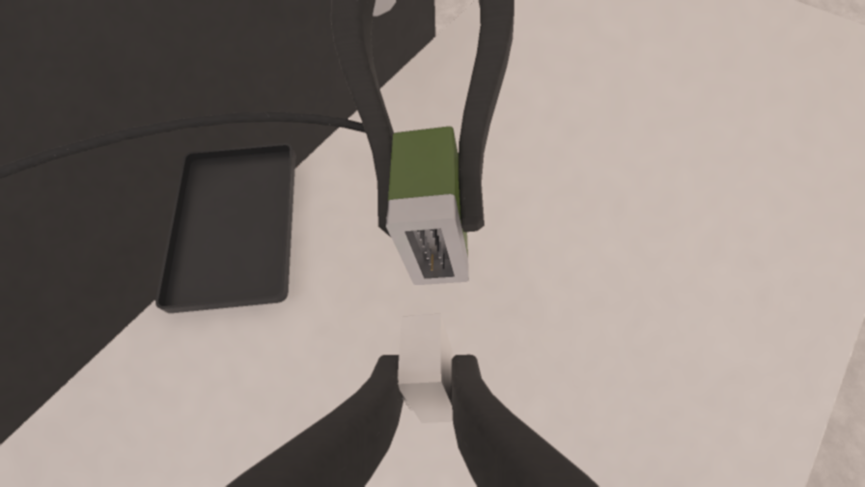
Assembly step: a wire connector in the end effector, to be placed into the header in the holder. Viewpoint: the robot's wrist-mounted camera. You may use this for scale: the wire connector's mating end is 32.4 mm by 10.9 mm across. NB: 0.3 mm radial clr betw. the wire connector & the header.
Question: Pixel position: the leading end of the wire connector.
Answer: (431, 339)
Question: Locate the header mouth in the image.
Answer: (431, 256)
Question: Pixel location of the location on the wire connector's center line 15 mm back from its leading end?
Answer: (430, 389)
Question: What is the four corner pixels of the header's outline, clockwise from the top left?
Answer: (404, 231), (441, 228), (454, 276), (424, 279)
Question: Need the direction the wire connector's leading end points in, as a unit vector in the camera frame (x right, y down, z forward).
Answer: [0.01, -0.80, 0.60]
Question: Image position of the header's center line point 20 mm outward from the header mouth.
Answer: (431, 311)
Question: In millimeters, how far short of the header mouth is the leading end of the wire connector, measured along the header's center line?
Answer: 29.1 mm
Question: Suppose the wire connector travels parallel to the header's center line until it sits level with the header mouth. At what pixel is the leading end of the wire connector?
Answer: (432, 255)
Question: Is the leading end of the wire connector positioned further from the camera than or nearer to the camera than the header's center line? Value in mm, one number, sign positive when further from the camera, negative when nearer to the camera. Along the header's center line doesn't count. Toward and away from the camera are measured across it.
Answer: -0.2
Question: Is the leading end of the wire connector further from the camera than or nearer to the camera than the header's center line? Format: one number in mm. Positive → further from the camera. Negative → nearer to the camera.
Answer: -0.2
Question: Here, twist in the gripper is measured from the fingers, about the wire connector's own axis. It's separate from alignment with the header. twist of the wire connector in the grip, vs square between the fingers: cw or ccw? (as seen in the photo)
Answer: ccw
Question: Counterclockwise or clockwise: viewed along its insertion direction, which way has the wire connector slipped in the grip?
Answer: It has slipped counterclockwise in the grip.
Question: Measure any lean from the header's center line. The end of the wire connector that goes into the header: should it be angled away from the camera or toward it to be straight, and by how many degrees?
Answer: Toward the camera, 6°
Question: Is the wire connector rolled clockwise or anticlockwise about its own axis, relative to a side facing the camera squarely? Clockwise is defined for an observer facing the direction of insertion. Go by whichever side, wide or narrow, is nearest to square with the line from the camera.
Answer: Anticlockwise
